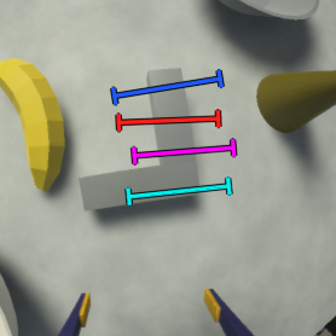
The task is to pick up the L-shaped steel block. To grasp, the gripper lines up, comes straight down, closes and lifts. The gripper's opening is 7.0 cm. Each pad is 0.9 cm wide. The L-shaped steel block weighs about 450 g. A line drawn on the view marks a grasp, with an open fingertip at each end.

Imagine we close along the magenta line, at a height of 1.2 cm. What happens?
It's held firmly, and lifts cleanly.
